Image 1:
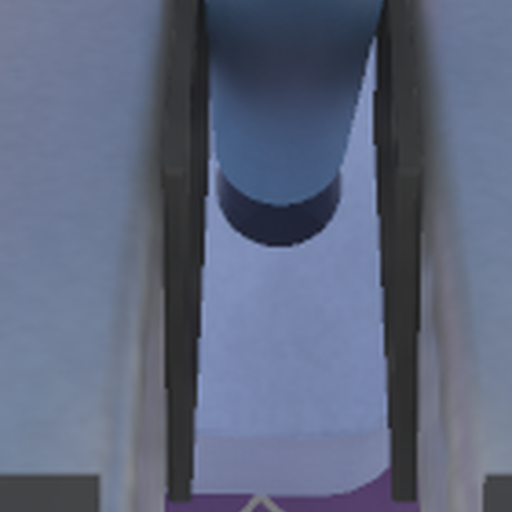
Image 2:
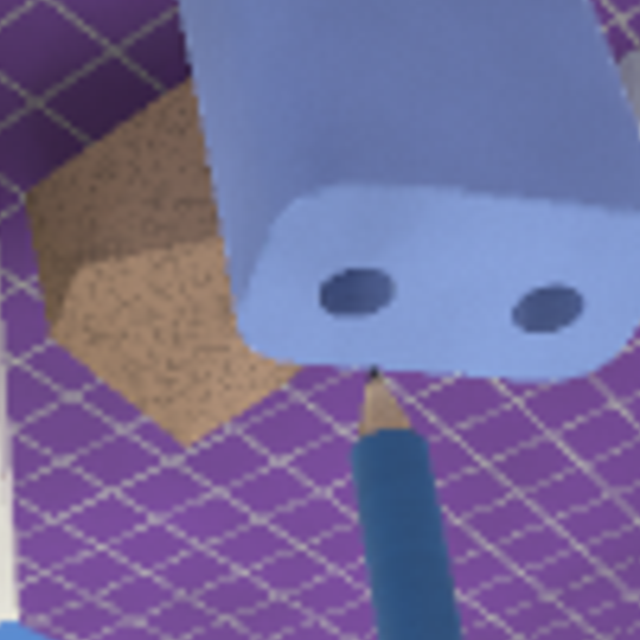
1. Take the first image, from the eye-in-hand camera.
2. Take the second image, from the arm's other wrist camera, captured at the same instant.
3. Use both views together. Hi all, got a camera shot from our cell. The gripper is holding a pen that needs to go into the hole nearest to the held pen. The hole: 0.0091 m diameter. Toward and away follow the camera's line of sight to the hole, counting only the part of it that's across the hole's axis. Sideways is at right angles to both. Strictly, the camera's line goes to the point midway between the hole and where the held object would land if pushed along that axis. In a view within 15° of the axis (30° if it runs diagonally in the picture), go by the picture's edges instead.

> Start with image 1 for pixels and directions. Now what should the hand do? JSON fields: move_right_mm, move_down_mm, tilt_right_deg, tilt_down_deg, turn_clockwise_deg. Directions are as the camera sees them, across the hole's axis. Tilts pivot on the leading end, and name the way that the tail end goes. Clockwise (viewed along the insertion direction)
{"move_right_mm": 0.0, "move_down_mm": -0.1, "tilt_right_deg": -1, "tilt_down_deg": -2, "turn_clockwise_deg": 0}
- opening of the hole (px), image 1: [278, 184]
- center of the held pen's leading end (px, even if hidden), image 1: [278, 161]
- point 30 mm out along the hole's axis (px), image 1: [276, 108]
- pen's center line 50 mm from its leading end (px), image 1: [289, 34]
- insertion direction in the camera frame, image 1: [0.00, 0.27, 0.96]
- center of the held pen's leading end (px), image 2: [372, 368]
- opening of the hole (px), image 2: [356, 293]
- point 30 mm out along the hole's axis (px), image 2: [401, 521]
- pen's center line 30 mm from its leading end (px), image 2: [415, 606]
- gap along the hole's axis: 10.6 mm
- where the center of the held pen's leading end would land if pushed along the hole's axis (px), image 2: [357, 292]
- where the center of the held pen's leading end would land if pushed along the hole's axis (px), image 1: [278, 185]
